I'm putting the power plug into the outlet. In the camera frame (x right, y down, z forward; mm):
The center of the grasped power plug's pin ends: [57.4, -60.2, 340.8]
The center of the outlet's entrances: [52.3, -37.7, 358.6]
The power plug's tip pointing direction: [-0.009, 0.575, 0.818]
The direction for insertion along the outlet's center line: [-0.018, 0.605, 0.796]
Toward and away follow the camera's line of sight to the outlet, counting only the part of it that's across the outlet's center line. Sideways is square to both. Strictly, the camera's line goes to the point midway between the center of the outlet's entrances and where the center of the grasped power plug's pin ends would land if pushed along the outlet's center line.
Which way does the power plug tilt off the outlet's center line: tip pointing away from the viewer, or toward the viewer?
away
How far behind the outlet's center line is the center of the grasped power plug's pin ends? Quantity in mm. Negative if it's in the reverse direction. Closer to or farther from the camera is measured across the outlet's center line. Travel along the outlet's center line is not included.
7.9
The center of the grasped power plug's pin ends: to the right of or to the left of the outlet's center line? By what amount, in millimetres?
right, 2.8 mm
